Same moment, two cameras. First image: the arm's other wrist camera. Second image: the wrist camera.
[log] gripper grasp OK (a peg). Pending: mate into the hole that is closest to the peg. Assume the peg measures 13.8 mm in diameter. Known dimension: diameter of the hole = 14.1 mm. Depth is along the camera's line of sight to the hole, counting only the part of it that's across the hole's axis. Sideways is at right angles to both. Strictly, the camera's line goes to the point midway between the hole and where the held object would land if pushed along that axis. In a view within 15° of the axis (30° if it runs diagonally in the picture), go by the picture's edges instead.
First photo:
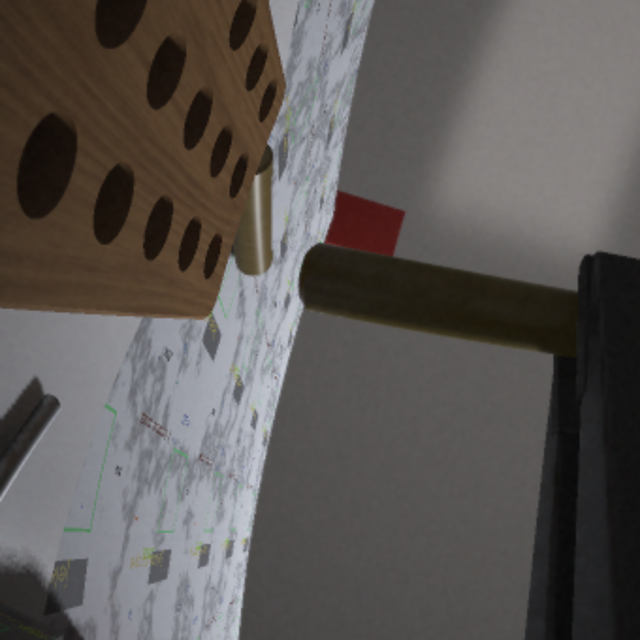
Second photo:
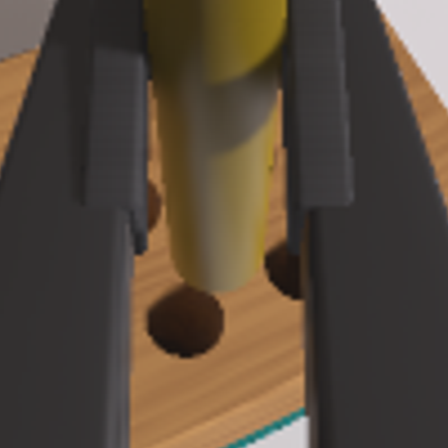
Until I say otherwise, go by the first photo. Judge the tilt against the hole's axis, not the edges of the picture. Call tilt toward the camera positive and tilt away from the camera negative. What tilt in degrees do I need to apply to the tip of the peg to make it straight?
+8°
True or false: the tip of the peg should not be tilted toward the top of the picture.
False
